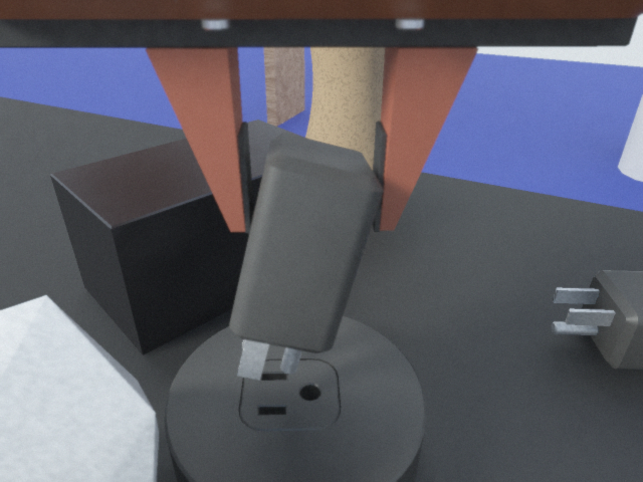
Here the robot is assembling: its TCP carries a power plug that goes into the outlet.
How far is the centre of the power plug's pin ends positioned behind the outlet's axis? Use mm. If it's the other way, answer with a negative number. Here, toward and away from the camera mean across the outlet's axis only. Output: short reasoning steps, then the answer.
Tip at (268,366), outlet at (290,391)
Gap along the axis ≈ 10.3 mm
Pushed straight in, it lands at (269,390)
Its miss has a component of 2.7 px away from the viewer
Scale that way ≈ 2.65 px/mm
Offset = 2.7 / 2.65 = 1.0 mm
Answer: 1.0
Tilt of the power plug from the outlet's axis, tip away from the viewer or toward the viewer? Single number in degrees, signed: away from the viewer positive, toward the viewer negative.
-8
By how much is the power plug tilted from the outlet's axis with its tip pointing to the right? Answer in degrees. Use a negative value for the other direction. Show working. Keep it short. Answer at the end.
Tip at (268,366)
50 mm back along its center line: (311,204)
If it were straight, that would be at (257,211)
The difference has a component of 54.9 px to the right
At about 4.17 px/mm, that's 54.9 / 4.17 = 13.2 mm
Its top leans asin(13.2 / 50) = 15° that way, so its tip points to the left
Answer: -15
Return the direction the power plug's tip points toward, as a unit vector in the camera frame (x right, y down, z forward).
[-0.25, 0.90, 0.36]
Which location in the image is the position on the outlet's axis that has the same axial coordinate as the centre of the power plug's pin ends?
(289,367)
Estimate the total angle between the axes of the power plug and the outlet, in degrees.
17°
